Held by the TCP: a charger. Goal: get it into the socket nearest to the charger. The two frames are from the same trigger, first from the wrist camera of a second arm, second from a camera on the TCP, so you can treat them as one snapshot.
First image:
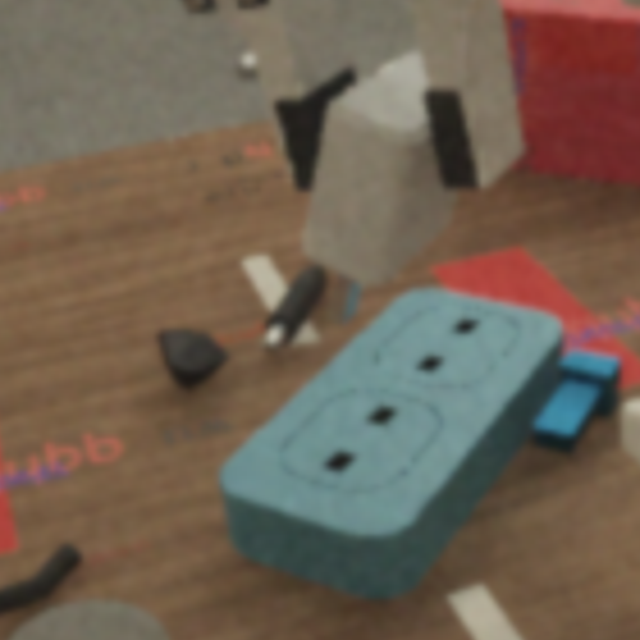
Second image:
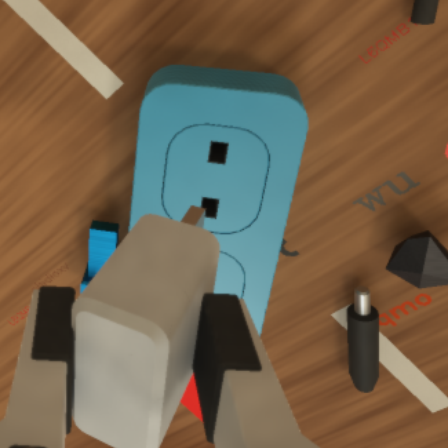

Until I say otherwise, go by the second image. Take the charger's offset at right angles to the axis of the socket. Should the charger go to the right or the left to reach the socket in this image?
The right
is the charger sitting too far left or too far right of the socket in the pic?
too far left
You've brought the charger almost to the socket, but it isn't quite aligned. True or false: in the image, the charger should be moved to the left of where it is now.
False
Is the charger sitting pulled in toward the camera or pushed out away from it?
Pulled in toward the camera, 1.8 mm.
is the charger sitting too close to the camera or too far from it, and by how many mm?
too close to the camera, 1.8 mm
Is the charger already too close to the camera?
Yes
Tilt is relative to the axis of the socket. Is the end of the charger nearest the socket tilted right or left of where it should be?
right
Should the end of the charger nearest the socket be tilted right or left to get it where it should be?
left
